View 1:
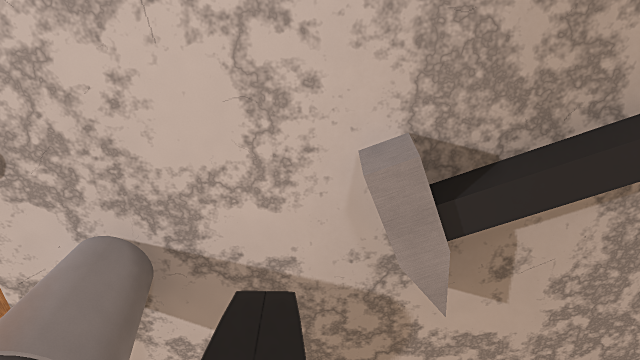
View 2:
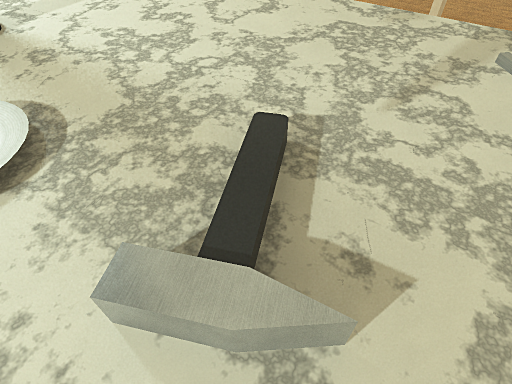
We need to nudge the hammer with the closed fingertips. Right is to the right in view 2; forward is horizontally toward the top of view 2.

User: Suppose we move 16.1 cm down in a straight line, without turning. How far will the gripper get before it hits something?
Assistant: About 15.7 cm
